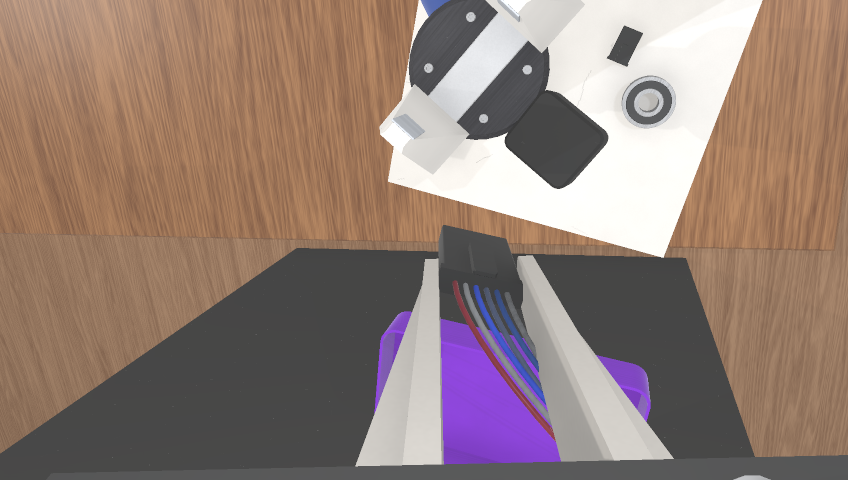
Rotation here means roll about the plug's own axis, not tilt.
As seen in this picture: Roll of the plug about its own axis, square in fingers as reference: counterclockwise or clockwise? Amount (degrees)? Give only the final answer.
Clockwise, 15 degrees

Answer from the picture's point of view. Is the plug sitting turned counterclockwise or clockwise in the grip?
Clockwise

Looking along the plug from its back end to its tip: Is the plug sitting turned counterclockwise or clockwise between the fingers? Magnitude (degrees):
Clockwise, 15 degrees

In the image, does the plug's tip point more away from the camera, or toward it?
Away
